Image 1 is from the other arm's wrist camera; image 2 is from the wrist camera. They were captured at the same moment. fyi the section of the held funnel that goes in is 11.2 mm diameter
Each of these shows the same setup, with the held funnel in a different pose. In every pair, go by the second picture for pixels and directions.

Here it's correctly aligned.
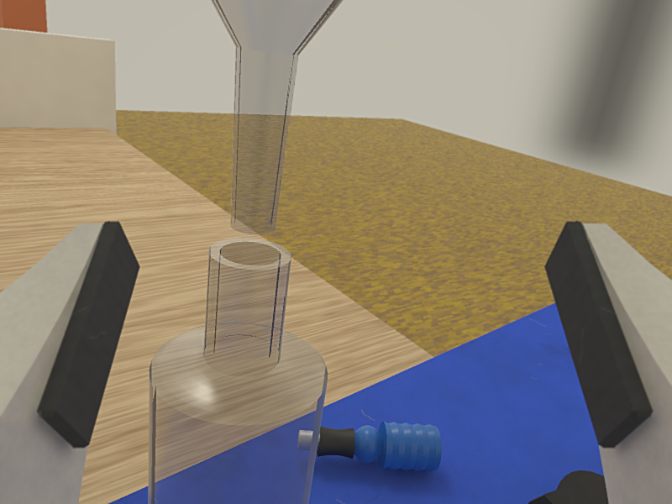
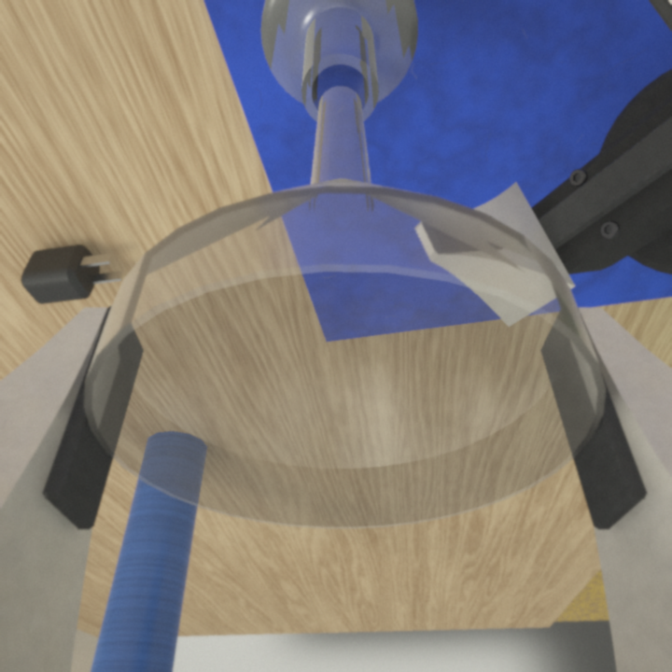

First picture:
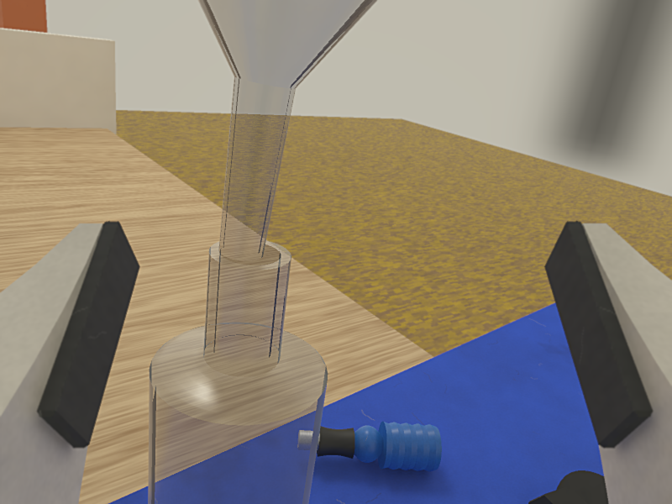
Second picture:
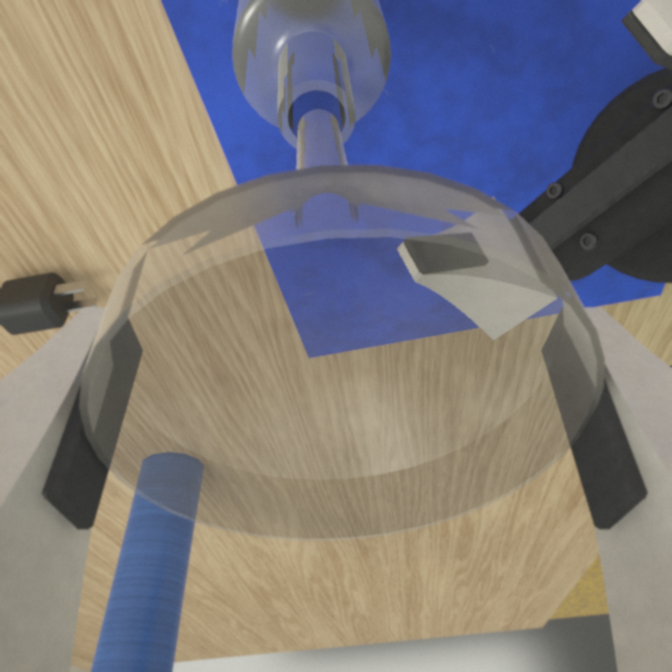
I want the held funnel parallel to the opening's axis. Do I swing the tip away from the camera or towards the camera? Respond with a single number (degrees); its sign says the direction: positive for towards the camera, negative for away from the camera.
4
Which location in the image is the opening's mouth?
(316, 118)
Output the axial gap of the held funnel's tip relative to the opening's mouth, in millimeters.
0.4 mm

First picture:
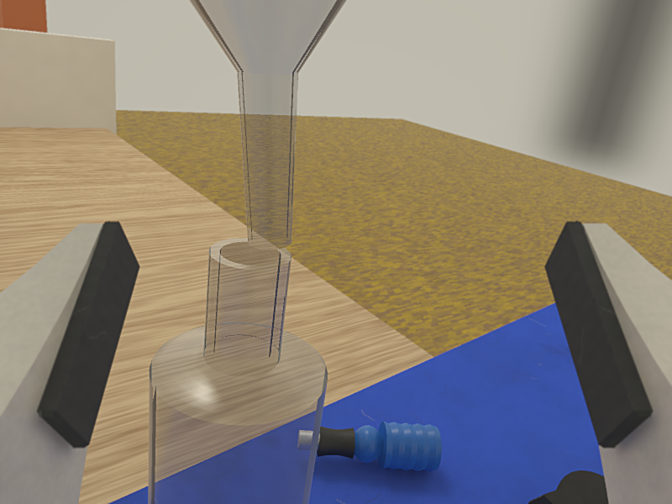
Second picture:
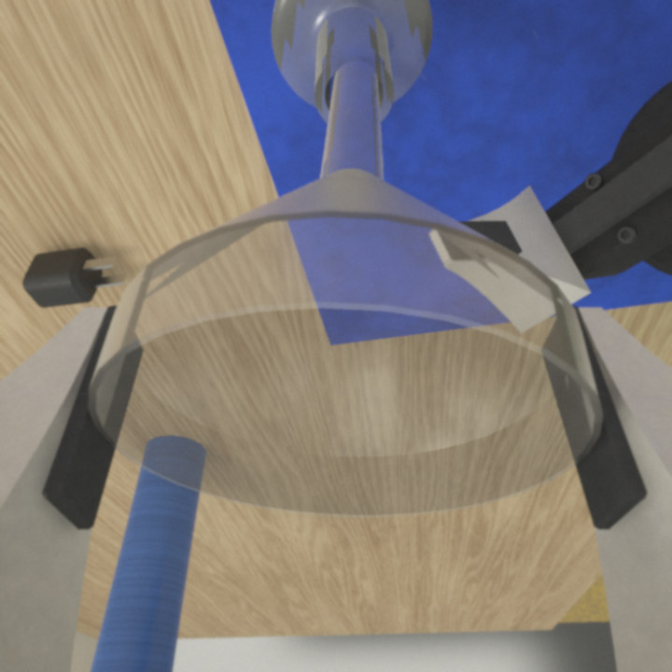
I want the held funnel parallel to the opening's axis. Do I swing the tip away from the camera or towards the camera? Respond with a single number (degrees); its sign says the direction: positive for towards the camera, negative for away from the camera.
-5
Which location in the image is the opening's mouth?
(354, 96)
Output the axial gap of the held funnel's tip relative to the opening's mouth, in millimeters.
2.2 mm

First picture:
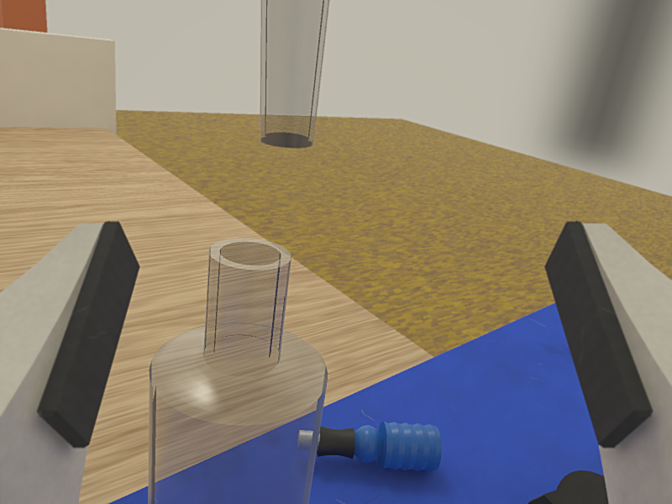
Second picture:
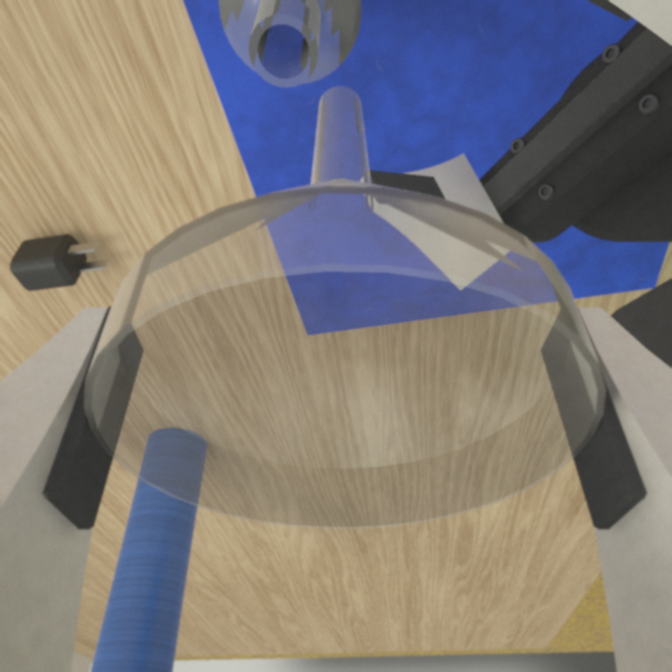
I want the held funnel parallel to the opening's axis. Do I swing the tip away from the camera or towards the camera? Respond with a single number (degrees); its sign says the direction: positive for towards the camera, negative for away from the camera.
-3
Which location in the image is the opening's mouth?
(283, 52)
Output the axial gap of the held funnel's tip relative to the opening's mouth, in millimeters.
25.9 mm
